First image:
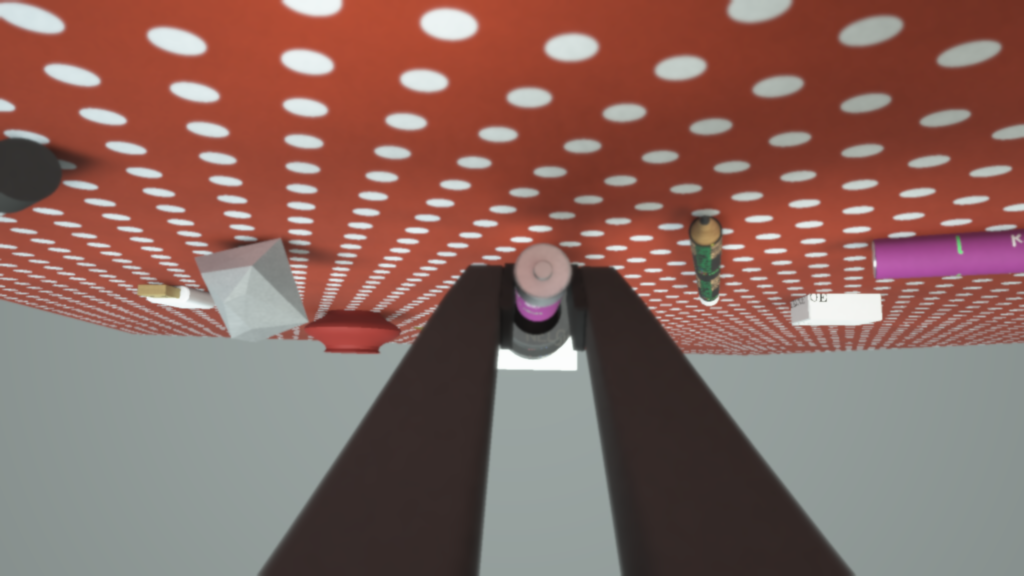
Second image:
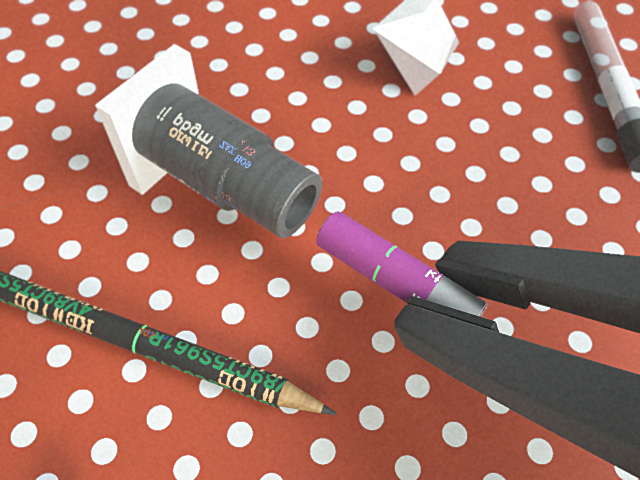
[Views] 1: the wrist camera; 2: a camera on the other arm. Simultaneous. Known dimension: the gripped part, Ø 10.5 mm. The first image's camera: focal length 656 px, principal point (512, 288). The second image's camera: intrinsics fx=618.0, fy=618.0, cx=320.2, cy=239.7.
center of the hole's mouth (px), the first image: (535, 309)

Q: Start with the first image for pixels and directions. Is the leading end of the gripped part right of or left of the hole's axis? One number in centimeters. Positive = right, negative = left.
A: 0.03
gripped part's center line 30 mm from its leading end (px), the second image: (426, 290)
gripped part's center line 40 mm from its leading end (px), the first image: (542, 274)
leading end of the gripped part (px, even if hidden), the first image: (537, 300)
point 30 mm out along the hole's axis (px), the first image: (538, 294)
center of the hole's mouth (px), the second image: (300, 207)
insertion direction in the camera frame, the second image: [-0.80, -0.51, 0.31]

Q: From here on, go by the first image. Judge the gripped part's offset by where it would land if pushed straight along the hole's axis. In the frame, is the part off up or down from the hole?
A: up

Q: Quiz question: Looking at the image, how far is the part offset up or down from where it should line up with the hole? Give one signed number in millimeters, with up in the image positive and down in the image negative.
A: +1.4 mm
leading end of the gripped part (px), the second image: (327, 227)
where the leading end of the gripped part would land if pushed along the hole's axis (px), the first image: (536, 304)
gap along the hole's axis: 0.89 cm
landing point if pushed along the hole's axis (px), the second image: (300, 210)

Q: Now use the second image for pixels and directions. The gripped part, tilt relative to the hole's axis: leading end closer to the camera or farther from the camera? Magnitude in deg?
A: farther, 0.1°
